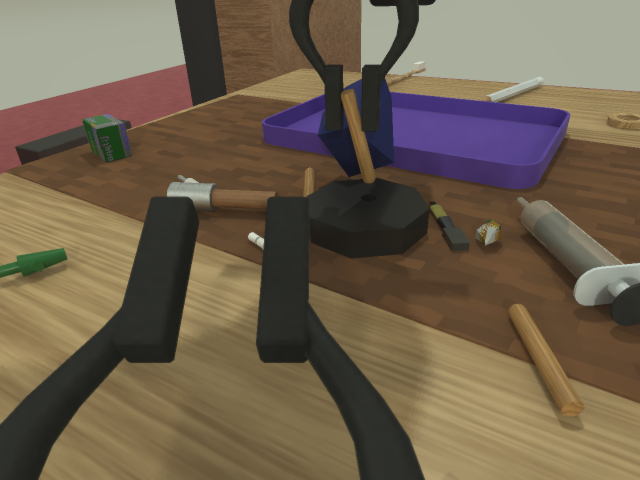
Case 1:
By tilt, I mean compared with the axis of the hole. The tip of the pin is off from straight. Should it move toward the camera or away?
toward
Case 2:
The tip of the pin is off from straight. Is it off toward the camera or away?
away
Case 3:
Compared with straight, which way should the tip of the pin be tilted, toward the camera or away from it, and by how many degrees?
Toward the camera, 3.8°
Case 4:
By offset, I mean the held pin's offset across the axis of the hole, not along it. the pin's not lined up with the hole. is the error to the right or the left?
to the right
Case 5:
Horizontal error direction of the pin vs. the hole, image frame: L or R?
R
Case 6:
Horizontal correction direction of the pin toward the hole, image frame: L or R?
L
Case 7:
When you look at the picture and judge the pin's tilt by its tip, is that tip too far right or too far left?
The tip is too far right.
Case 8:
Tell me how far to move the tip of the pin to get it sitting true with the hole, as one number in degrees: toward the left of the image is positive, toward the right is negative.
14.0°
